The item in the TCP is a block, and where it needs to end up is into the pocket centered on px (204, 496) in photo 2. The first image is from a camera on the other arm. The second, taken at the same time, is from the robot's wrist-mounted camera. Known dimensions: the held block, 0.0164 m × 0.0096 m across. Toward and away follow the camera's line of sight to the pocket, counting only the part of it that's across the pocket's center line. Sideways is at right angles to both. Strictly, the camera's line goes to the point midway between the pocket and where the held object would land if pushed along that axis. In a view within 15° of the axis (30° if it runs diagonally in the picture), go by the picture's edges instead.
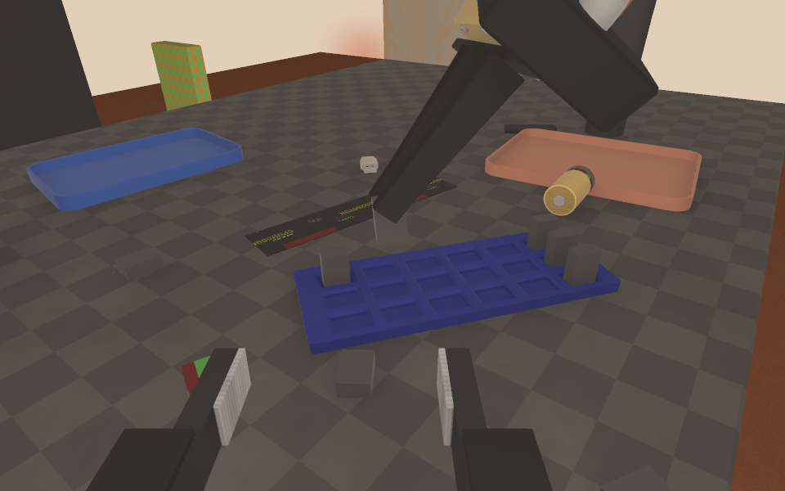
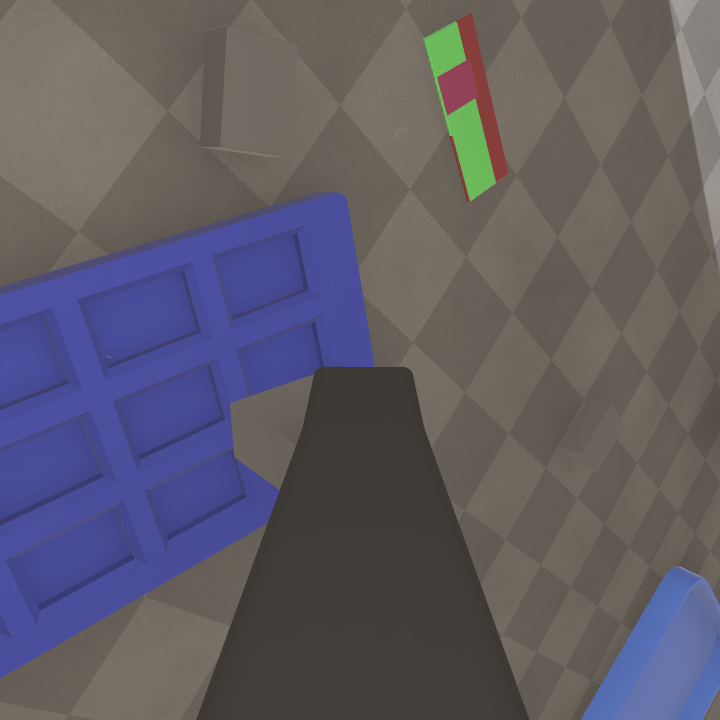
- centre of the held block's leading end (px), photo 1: (391, 237)
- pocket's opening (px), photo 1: (380, 269)
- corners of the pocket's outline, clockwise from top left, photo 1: (362, 266), (393, 261), (399, 272), (367, 278)
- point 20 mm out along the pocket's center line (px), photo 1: (379, 242)
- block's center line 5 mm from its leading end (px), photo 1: (391, 229)
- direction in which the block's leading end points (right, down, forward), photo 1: [0.09, 0.89, 0.44]
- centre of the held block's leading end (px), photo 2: (274, 414)
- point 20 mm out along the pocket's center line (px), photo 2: (246, 533)
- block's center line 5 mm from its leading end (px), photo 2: (292, 425)
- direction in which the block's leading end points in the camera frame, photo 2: [-0.66, -0.29, 0.69]
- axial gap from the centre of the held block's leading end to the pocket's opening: 42.4 mm
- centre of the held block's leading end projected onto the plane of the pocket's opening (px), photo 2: (171, 354)
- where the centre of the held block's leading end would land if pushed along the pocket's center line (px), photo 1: (393, 302)
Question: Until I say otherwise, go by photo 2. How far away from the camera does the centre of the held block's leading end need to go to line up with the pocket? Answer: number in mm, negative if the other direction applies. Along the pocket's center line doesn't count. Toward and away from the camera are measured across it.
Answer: 29.3
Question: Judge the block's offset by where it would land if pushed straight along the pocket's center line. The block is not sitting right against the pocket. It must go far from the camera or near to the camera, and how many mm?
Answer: Far from the camera, by 29.3 mm.
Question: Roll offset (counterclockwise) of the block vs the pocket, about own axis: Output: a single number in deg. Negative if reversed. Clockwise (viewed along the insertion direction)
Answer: -8
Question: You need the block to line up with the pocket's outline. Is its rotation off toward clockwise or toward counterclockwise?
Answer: It's off toward clockwise.
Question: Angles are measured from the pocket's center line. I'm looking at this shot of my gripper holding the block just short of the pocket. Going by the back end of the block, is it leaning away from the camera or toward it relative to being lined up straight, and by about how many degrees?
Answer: Away from the camera, 6°
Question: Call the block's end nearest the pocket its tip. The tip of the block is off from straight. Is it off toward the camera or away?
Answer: toward
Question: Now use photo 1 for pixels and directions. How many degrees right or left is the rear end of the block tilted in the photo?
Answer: 4° left.
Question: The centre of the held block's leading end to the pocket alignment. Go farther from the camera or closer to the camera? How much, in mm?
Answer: farther, 34.9 mm
